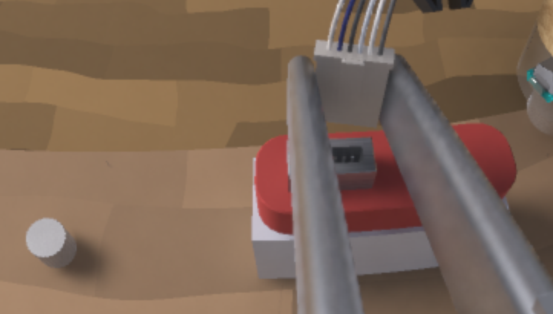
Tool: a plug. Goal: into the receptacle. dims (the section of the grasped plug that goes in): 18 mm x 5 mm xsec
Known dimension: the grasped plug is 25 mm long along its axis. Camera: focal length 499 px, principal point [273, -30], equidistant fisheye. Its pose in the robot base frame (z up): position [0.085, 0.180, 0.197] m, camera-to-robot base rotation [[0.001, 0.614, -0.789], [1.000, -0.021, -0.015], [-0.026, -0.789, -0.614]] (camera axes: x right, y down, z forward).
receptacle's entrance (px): [331, 155]
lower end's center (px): [344, 117]
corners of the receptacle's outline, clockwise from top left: [298, 148], [362, 145], [364, 161], [299, 164]
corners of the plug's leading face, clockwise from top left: [314, 107], [377, 114], [376, 128], [311, 120]
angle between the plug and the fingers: 67.3°
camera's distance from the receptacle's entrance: 14.6 cm
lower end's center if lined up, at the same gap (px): [333, 136]
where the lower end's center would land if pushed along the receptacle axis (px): [341, 137]
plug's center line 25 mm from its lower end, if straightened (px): [352, 58]
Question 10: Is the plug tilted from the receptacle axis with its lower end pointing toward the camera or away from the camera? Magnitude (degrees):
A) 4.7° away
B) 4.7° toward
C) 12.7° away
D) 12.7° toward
B
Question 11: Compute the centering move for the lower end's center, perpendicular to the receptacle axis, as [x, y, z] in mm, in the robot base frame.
[6.0, -3.5, 0.0]
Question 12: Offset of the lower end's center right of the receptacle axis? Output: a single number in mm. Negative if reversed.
2
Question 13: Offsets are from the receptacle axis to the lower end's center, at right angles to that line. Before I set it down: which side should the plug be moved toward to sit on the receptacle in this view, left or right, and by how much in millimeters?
Left, 2 millimeters
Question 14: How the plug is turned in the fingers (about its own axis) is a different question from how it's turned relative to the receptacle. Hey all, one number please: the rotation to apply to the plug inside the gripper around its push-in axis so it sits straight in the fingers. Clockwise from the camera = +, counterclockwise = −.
-11.2°
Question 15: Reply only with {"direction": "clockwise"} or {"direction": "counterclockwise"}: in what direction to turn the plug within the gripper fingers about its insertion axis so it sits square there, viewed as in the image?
{"direction": "counterclockwise"}
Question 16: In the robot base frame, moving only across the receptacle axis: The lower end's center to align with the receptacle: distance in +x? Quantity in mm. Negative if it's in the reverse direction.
6
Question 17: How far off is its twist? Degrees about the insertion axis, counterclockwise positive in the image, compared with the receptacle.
-11.2
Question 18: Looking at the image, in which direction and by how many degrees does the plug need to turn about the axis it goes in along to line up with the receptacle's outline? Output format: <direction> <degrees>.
counterclockwise 11.2
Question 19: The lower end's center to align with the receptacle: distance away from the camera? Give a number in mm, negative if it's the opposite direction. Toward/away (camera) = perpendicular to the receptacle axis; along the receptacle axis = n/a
-7
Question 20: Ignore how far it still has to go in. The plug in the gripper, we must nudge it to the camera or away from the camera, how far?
To the camera, 7 mm.
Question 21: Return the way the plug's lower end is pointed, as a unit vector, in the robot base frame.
[0.08, -0.03, -1.00]
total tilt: 4.7°
